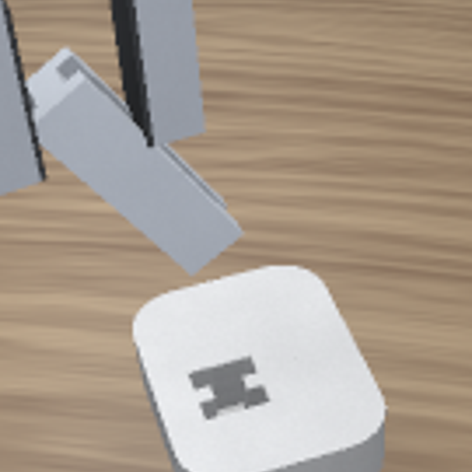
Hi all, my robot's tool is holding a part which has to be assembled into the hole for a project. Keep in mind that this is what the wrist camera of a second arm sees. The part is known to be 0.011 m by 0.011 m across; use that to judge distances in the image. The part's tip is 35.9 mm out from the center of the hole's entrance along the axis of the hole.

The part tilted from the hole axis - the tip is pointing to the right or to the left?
right

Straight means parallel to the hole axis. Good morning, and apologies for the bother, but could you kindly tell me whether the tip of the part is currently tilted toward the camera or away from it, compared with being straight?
Away

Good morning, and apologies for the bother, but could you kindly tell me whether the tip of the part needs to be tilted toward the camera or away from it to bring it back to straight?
Toward

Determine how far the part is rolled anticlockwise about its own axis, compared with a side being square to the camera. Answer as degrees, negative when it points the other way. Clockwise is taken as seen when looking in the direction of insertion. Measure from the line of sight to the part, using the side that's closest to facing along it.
-11
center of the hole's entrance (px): (228,387)
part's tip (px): (206,235)
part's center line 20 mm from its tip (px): (135,169)
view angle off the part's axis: 50°
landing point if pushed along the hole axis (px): (224,380)
